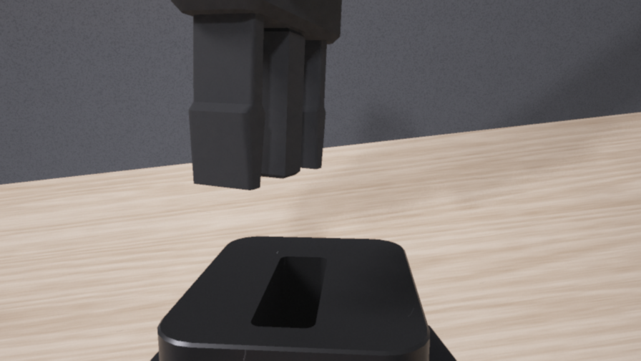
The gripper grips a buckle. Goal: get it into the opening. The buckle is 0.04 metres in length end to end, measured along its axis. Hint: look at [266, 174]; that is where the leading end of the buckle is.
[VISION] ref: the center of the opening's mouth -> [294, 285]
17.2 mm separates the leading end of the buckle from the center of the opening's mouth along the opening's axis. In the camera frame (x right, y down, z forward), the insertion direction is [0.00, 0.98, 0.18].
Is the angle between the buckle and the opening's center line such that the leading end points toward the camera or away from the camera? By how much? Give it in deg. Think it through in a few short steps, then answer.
Leading end at [266, 174]
20 mm back along its center line: [270, 17]
If it were straight, that would be at [263, 16]
The difference has a component of 0.4 px away from the camera
At about 1.31 px/mm, that's 0.4 / 1.31 = 0.3 mm
Its rear end leans asin(0.3 / 20) = 1° that way, so its leading end points toward the camera
Answer: 1° toward
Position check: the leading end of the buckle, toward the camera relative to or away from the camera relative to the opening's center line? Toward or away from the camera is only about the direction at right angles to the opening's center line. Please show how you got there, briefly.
Leading end at [266, 174], opening at [294, 285]
Gap along the axis ≈ 17.2 mm
Pushed straight in, it lands at [268, 295]
Its miss has a component of 9.1 px toward the camera
Scale that way ≈ 2.87 px/mm
Offset = 9.1 / 2.87 = 3.2 mm
Answer: toward
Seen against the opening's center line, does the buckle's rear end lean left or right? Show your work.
Leading end at [266, 174]
20 mm back along its center line: [270, 17]
If it were straight, that would be at [263, 16]
The difference has a component of 6.7 px right
At about 8.01 px/mm, that's 6.7 / 8.01 = 0.8 mm
Its rear end leans asin(0.8 / 20) = 2° that way, so its leading end points left
Answer: right
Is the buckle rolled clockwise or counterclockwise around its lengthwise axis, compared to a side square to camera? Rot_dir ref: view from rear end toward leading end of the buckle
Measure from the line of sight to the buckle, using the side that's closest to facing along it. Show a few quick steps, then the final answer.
Across its leading end, its midline runs from [241, 171] to [292, 177]
Square to the camera, that would run from [237, 173] to [295, 175]
So it's rolled about 27° clockwise
Answer: clockwise
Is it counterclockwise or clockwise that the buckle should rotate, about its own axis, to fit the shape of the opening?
counterclockwise
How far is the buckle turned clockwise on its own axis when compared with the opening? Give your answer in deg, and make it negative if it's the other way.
16
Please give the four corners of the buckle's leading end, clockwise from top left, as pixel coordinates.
[191, 183], [277, 163], [322, 167], [251, 190]
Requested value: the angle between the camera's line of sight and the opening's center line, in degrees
67
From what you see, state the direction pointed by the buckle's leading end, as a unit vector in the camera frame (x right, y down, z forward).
[-0.04, 0.99, 0.16]
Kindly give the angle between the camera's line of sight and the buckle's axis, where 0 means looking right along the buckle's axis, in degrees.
81
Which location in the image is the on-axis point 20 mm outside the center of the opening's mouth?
[293, 150]
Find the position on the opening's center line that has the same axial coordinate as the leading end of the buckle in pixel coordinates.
[294, 170]
